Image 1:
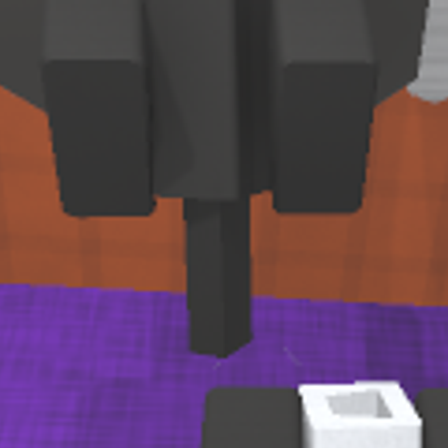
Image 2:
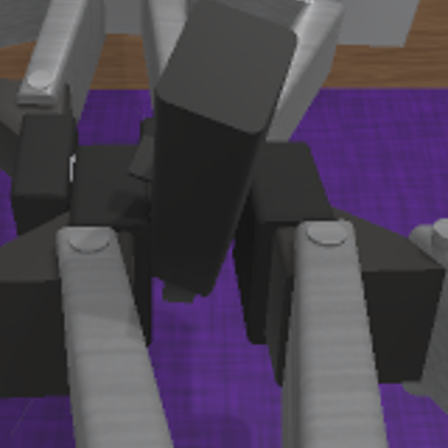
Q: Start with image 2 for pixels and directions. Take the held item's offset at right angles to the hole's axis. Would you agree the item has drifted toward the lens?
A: Yes
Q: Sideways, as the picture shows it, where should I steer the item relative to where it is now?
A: Further left
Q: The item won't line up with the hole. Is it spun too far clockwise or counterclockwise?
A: It's spun 24° too far clockwise.
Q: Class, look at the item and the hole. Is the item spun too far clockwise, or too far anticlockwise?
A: clockwise
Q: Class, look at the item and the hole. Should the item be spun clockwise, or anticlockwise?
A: anticlockwise
